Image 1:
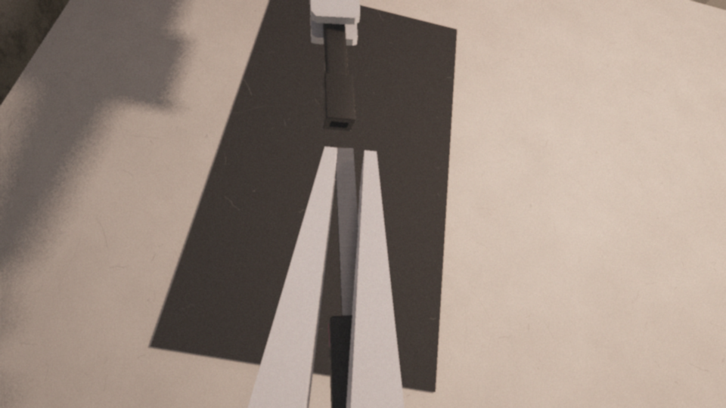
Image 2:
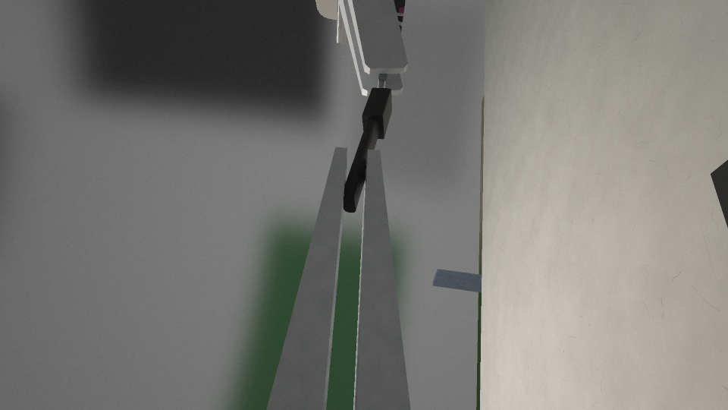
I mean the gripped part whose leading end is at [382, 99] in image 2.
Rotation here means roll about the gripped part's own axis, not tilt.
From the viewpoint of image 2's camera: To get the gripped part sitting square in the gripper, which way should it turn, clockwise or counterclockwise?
clockwise
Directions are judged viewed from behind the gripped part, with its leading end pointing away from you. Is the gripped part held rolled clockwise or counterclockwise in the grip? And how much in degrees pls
8.7 deg counterclockwise
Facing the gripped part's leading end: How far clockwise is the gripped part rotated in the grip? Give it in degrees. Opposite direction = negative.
8.7
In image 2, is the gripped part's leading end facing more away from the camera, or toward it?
away
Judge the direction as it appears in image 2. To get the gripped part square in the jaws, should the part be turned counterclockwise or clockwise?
clockwise
